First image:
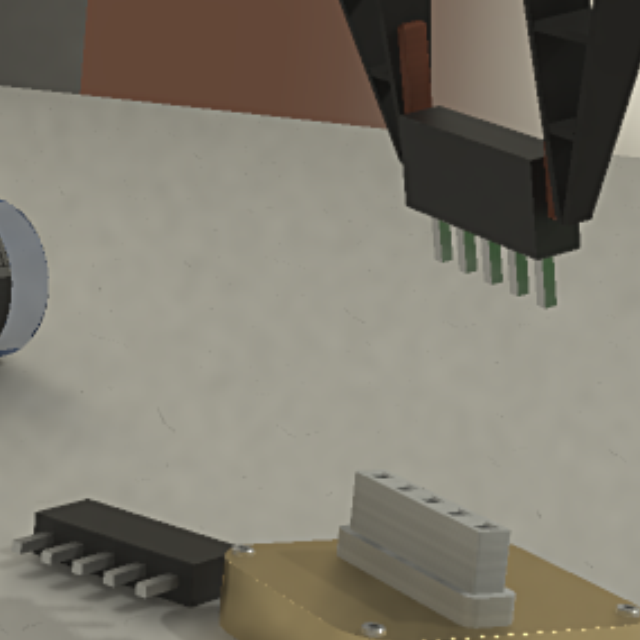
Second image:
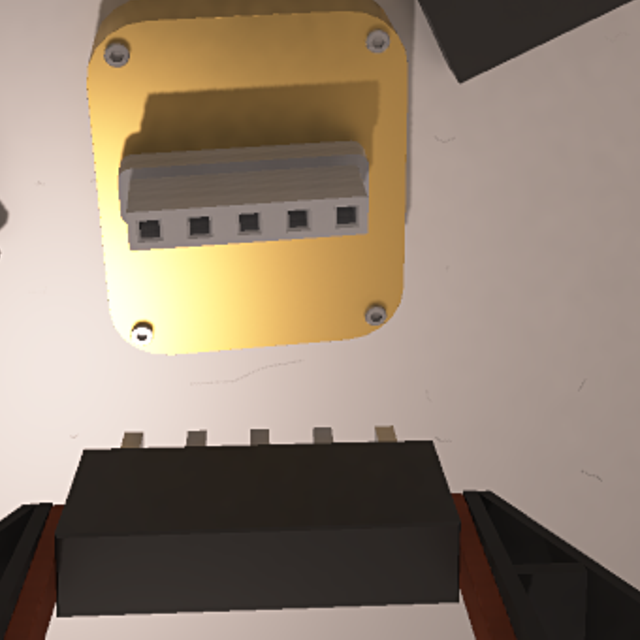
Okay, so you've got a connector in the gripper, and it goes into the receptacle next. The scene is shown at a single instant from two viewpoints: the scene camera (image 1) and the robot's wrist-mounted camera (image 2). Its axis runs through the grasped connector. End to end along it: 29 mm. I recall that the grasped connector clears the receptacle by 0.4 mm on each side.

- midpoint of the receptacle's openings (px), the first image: (430, 499)
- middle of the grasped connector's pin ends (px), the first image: (493, 281)
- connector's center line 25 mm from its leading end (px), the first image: (484, 153)
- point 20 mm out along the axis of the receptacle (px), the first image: (441, 395)
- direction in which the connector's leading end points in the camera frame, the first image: [0.16, 0.95, 0.28]
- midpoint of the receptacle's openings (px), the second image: (249, 223)
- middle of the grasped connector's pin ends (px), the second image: (260, 437)
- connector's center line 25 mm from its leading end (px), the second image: (260, 547)
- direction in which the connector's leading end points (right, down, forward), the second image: [-0.07, -0.13, 0.99]
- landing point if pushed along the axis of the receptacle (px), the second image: (243, 265)
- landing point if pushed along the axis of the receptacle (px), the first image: (469, 499)
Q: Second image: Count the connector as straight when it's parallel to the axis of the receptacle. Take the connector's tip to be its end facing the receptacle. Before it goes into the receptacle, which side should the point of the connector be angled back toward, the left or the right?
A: It should be angled back toward the left.
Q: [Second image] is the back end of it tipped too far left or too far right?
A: left
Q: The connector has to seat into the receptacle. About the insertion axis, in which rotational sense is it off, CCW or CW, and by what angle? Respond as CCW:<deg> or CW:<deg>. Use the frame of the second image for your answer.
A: CW:2
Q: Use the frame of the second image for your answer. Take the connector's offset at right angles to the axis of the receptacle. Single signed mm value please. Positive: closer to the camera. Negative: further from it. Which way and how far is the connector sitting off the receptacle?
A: -7.8
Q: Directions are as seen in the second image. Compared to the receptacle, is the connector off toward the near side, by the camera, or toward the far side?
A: Toward the far side, 7.8 mm.
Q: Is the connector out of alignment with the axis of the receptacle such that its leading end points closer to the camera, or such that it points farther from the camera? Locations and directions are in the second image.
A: farther
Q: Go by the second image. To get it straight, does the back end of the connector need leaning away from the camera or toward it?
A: Away from the camera
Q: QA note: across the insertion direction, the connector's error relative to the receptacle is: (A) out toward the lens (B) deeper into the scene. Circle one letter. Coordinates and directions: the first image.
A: B
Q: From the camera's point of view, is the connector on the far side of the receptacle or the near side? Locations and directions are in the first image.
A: The far side
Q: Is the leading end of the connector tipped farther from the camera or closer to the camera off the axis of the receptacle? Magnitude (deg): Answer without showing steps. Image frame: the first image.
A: farther, 11°
